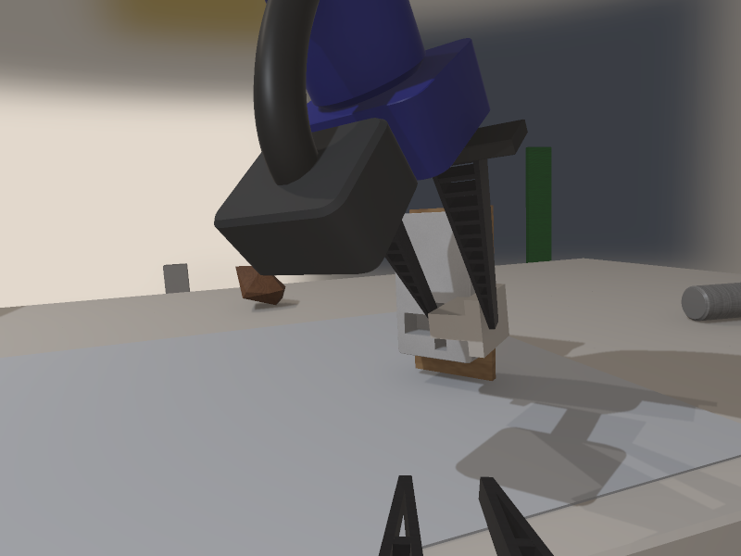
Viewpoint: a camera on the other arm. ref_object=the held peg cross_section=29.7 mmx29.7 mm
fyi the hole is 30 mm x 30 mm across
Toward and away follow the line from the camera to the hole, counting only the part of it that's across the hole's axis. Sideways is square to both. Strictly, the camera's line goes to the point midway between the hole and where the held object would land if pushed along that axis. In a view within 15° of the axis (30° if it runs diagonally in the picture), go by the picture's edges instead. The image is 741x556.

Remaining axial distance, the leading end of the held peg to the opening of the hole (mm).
2.7 mm
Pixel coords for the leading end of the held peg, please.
(482, 308)
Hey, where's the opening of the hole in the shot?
(424, 325)
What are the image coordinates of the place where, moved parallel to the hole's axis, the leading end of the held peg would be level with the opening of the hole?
(483, 308)
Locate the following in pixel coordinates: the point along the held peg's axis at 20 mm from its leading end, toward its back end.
(467, 319)
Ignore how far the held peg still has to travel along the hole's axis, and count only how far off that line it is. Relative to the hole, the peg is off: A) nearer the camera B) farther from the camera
A
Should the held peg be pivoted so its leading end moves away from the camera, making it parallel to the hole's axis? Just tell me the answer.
yes
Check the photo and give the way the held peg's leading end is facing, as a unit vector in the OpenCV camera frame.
[0.57, -0.23, 0.79]
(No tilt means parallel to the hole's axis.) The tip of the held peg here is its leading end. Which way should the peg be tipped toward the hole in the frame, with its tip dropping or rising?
dropping
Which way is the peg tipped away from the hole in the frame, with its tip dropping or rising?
rising
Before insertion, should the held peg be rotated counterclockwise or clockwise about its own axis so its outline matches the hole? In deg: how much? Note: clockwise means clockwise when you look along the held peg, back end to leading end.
clockwise, 2°
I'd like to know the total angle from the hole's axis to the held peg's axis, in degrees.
5°
